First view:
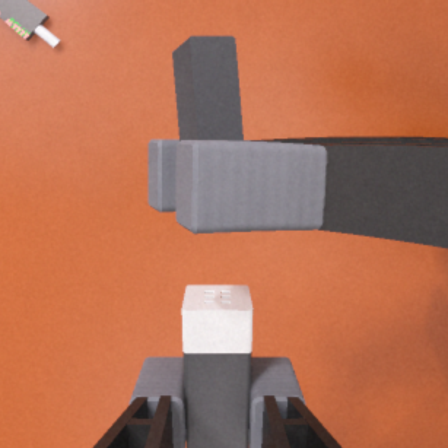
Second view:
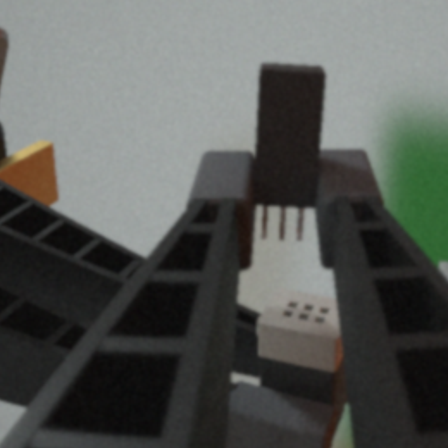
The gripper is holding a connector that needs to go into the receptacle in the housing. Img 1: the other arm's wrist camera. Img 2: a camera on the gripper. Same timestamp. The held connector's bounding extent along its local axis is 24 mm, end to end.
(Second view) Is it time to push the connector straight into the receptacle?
Not yet. Tilt the connector's tail end 3° left and 4° towards the camera, pivoting on its tip. Roll it 20° clockwise, as seen from its tail end. Move the connector 3.8 mm right and 1.4 mm towards the camera. Then push it straight in.
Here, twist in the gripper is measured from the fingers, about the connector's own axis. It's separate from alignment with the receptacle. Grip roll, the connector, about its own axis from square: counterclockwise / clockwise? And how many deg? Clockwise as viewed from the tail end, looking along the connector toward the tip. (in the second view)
0°
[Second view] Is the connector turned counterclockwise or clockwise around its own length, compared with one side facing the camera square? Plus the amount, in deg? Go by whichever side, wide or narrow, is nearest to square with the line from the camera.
Counterclockwise, 2°
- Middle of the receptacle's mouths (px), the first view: (217, 296)
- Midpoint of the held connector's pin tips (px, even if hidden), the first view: (216, 218)
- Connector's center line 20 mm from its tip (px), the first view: (204, 74)
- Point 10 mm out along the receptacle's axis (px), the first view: (217, 231)
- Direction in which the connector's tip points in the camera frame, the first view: [0.08, 0.93, 0.37]
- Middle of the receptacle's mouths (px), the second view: (306, 312)
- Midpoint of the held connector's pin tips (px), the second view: (281, 235)
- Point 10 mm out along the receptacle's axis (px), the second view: (307, 256)
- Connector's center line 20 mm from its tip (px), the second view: (290, 99)
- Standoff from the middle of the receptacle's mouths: 12.6 mm
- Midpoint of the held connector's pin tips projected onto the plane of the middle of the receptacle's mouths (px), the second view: (281, 306)
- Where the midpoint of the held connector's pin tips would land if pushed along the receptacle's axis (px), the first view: (216, 305)
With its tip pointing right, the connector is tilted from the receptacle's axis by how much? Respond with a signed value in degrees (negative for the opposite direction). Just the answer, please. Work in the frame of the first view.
4
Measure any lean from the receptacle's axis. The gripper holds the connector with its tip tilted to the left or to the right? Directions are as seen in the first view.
The tip is tilted to the right.
